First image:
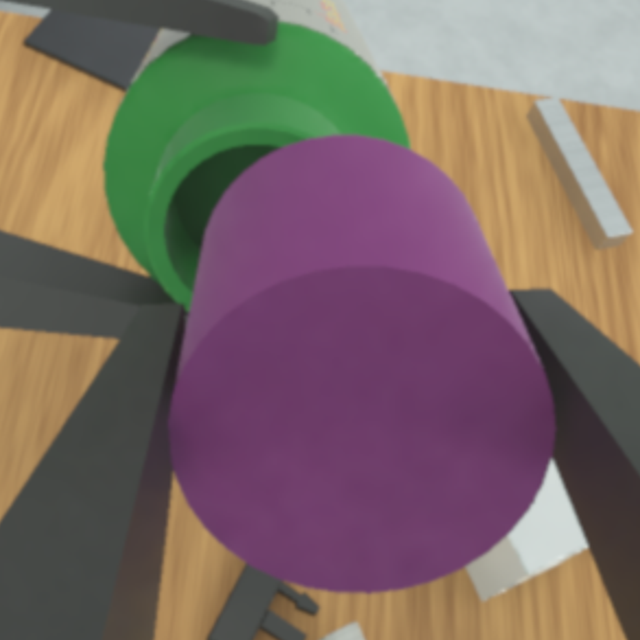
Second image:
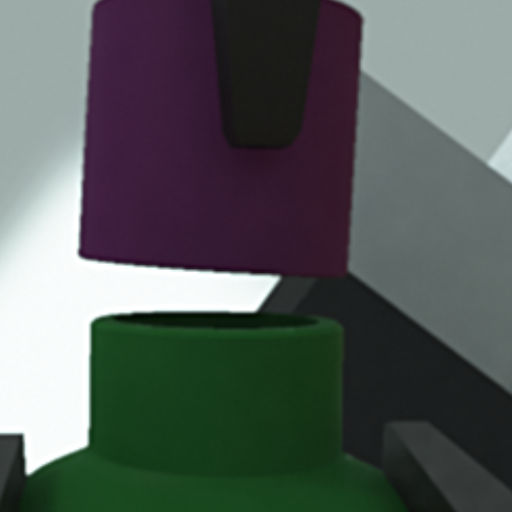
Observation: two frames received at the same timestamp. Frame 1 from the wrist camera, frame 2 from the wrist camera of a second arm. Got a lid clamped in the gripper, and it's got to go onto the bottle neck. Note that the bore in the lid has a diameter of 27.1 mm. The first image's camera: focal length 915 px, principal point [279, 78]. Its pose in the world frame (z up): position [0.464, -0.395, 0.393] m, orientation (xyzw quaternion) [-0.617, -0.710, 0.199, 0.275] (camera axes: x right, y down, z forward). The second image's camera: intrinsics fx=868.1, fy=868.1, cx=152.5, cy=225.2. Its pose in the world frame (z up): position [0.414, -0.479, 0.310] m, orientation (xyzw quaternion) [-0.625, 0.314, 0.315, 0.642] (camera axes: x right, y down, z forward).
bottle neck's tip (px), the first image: [257, 233]
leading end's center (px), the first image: [342, 266]
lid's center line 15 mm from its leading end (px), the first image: [350, 344]
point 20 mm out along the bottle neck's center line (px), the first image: [255, 321]
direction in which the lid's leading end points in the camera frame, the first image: [0.01, -0.29, 0.96]
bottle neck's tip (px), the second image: [214, 319]
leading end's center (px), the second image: [210, 266]
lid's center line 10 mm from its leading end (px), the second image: [216, 179]
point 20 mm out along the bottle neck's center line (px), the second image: [216, 126]
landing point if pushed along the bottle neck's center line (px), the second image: [210, 311]
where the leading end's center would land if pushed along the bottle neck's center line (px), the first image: [338, 246]
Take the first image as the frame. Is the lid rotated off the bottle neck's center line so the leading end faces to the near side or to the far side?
near side
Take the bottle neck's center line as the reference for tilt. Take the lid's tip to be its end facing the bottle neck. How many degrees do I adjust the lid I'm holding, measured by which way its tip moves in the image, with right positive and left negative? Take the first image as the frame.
-2°
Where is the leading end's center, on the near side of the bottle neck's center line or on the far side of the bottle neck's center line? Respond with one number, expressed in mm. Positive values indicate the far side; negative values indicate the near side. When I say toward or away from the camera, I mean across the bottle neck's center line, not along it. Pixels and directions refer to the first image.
2.4
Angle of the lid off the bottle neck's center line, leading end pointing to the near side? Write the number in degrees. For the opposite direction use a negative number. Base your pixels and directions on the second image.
-1
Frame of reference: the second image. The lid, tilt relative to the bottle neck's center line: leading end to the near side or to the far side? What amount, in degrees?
1° to the far side
